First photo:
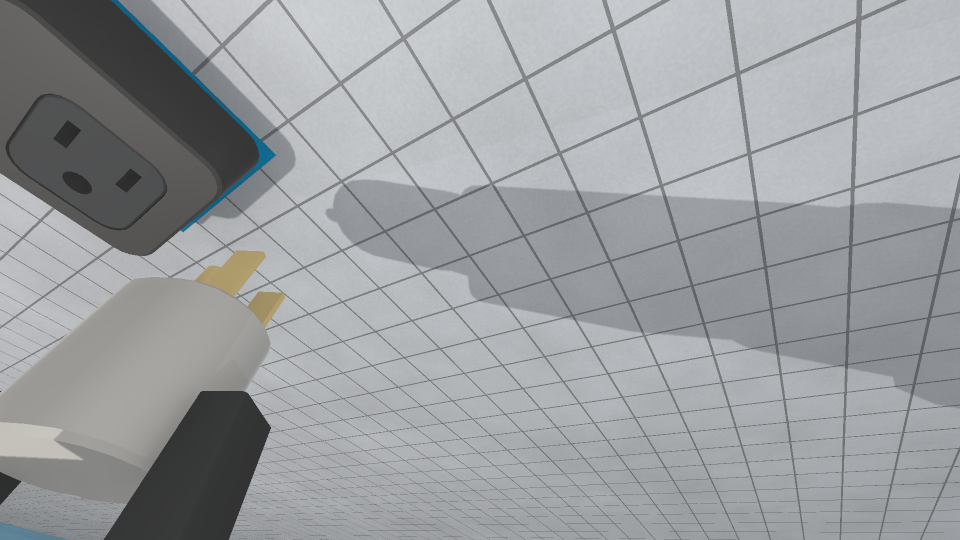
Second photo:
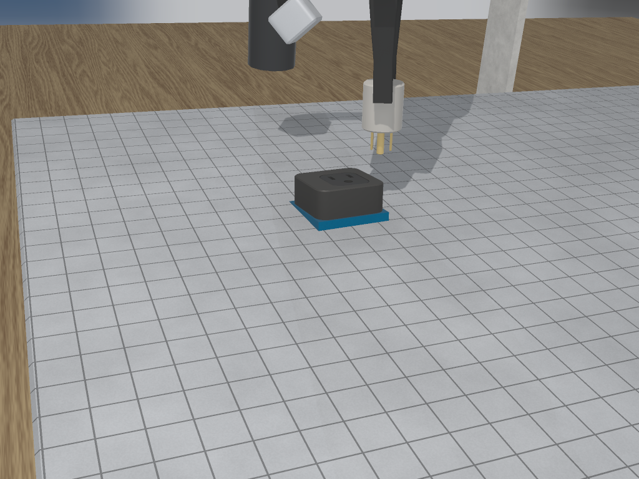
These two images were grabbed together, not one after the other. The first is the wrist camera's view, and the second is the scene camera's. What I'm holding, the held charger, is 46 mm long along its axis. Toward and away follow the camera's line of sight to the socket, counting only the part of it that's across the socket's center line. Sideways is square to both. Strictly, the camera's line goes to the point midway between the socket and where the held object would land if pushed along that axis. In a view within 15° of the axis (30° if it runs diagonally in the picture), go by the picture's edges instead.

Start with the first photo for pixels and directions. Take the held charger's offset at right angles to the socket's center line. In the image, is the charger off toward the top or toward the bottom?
Bottom
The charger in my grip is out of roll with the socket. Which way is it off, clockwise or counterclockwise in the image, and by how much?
Clockwise, by 33°.
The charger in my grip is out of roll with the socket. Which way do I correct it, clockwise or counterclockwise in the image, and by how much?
Counterclockwise, by 33°.
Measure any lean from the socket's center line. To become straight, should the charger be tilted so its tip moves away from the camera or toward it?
It should be tilted so its tip moves away from the camera.
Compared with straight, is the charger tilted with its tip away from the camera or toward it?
It's tilted with its tip toward the camera.
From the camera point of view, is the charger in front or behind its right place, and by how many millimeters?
In front, 16.9 mm
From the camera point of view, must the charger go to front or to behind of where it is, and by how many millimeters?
To behind, 16.9 mm
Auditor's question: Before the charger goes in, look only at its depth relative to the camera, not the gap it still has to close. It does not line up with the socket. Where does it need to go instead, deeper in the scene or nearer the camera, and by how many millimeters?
Deeper in the scene, 16.9 mm
